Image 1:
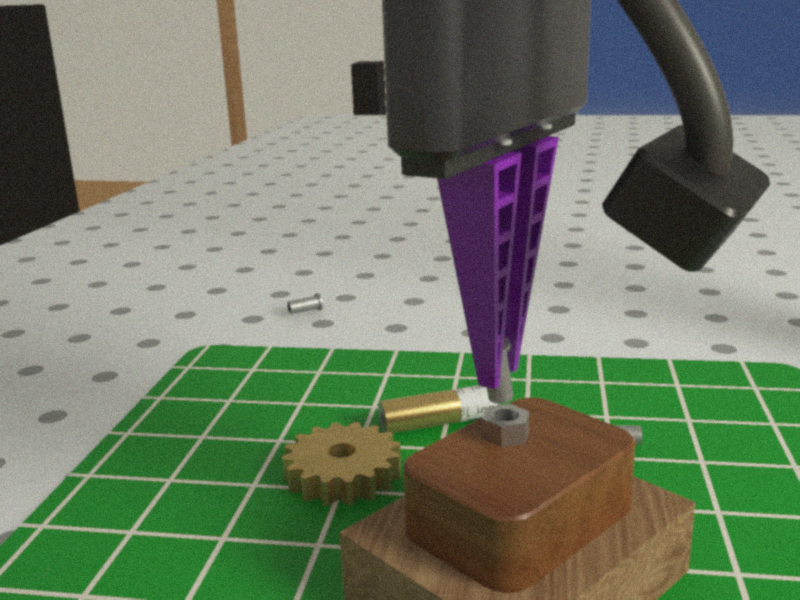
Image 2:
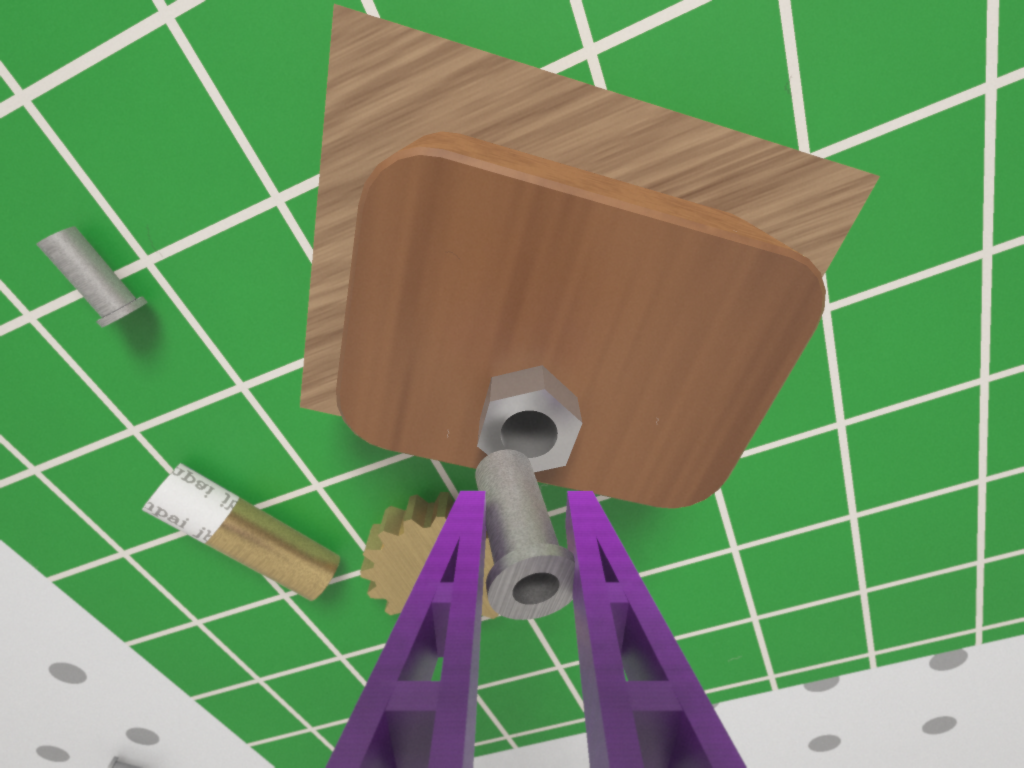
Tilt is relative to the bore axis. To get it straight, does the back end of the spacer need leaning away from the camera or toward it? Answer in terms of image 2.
Toward the camera
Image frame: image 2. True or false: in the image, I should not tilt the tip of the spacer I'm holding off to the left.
True
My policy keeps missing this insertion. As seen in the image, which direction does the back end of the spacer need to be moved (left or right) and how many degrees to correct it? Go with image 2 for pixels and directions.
Left, 11 degrees
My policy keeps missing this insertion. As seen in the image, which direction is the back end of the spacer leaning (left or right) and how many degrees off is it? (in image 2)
Right, 11 degrees
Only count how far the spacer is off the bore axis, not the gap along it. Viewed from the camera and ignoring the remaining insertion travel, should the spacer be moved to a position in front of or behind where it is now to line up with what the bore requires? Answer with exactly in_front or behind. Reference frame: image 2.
in_front
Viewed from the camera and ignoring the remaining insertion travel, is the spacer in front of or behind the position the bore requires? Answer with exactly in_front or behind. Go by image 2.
behind
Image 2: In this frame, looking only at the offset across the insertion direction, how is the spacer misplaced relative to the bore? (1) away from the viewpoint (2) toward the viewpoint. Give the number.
1
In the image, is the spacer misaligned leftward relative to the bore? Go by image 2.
Yes
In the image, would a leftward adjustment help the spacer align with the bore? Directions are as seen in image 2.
No
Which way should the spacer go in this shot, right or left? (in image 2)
It should go right.
